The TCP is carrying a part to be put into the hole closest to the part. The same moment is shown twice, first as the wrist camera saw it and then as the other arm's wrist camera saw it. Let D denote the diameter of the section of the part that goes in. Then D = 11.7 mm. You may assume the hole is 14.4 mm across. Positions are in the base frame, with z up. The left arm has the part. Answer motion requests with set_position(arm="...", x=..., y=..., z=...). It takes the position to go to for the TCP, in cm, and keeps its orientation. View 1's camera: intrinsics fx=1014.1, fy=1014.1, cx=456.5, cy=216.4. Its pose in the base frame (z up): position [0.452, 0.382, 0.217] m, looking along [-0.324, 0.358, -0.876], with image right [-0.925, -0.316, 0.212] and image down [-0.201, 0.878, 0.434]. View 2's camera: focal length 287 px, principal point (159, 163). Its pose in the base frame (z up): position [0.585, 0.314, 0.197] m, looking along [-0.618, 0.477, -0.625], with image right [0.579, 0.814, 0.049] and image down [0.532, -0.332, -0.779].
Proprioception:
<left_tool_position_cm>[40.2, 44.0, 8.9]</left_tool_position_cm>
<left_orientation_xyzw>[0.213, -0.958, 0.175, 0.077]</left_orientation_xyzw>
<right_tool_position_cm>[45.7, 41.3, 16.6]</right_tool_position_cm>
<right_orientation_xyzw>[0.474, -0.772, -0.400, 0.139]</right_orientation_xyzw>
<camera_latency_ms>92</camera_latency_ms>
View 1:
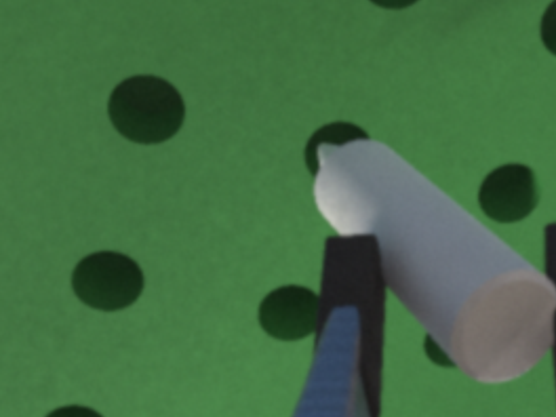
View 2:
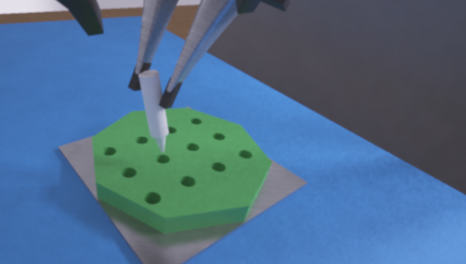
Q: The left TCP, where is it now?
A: [40.2, 44.0, 8.9]
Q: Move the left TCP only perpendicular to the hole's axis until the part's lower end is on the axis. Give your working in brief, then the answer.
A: Now at [40.2, 44.0, 8.9]
Move by [-0.6, 0.6, 0.0]
x: 40.2 - 0.6 = 39.6
y: 44.0 + 0.6 = 44.6
z: 8.9 + 0.0 = 8.9
Final answer: set_position(arm="left", x=39.6, y=44.6, z=8.9)
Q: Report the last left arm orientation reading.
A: [0.213, -0.958, 0.175, 0.077]
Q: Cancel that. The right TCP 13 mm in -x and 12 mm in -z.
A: set_position(arm="right", x=44.4, y=41.3, z=15.4)
